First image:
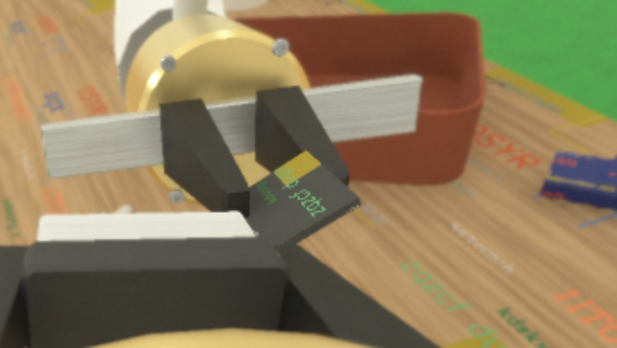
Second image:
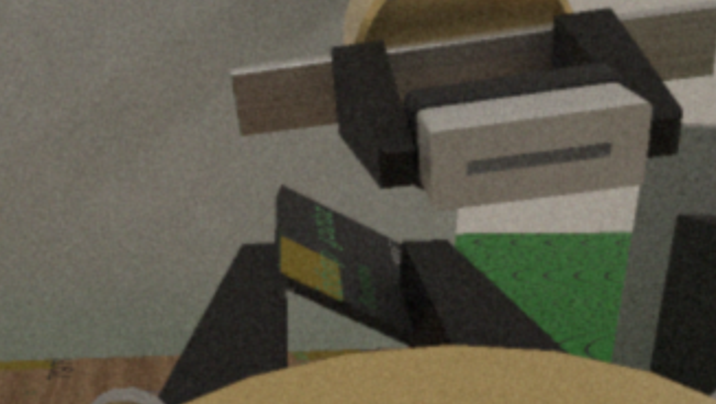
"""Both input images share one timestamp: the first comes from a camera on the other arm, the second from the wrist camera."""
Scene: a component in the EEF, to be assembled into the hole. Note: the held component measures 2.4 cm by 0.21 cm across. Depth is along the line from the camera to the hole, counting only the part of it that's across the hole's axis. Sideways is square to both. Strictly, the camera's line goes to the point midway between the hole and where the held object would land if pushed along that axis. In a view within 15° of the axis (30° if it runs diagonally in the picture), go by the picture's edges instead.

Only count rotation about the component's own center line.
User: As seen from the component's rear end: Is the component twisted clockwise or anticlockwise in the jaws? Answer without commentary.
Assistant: Clockwise
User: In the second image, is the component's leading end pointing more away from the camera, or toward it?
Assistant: Away
